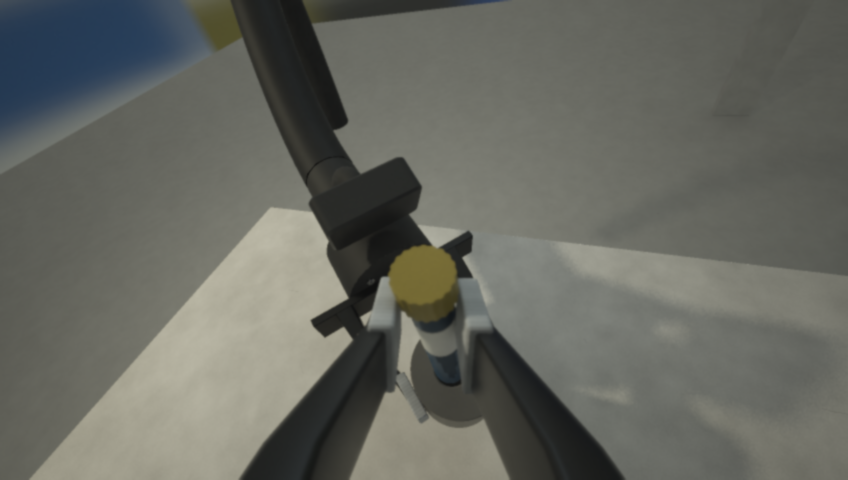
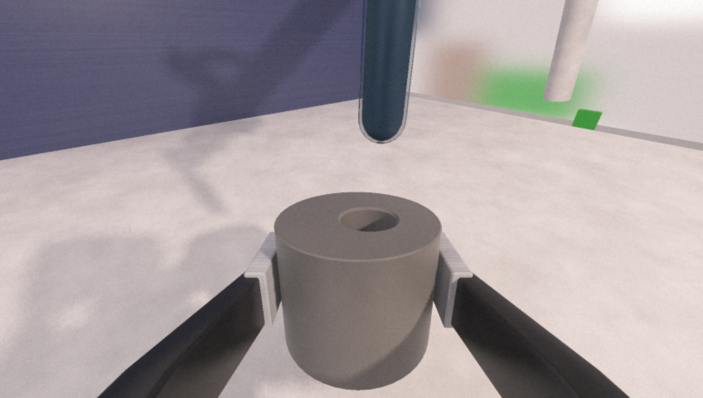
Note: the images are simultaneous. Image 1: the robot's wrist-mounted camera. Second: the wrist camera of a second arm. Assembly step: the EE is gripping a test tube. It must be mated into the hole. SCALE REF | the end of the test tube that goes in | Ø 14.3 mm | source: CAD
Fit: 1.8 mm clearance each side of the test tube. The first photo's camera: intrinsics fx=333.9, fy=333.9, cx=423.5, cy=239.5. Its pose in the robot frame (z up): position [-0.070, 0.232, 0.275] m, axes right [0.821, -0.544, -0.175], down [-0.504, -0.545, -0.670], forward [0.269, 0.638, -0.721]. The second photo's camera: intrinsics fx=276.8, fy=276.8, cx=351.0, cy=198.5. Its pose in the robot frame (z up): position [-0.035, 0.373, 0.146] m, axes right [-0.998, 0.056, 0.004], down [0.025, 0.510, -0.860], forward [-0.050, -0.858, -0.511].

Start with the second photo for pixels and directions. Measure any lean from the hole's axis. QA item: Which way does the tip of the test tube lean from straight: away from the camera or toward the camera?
The tip leans 5° away from the camera.
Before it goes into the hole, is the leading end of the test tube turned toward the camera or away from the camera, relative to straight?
away
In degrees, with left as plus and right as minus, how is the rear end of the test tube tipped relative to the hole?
-2°
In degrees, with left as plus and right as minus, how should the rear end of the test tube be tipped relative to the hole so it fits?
+2°
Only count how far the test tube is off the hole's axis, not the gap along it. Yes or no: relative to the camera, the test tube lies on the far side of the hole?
Yes
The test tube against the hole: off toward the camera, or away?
away
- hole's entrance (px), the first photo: (451, 368)
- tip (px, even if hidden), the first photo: (450, 370)
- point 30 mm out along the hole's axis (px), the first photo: (451, 353)
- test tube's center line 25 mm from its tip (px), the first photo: (445, 353)
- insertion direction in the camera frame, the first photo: [0.07, 0.55, 0.83]
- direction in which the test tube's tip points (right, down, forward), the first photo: [0.15, 0.59, 0.79]
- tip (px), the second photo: (380, 142)
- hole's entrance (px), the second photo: (368, 217)
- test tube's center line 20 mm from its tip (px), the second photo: (385, 70)
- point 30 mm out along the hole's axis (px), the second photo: (370, 119)
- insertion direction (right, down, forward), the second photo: [0.00, 0.94, 0.33]
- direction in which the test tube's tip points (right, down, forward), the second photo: [-0.04, 0.91, 0.42]
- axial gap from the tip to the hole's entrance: 22.8 mm
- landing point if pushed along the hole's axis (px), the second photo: (377, 212)
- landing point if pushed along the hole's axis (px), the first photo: (451, 380)
